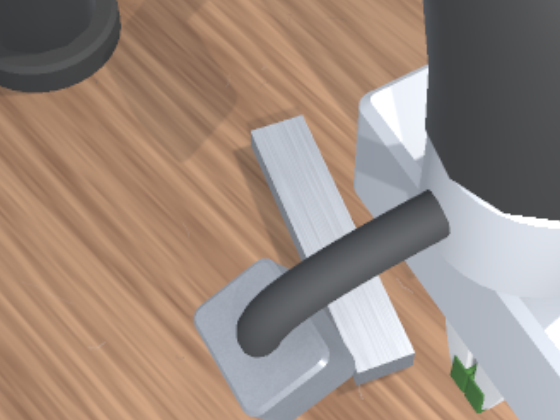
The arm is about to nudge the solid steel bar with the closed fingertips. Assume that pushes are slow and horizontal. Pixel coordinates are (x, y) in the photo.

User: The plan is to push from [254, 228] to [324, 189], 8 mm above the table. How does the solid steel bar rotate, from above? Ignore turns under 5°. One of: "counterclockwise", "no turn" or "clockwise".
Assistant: clockwise
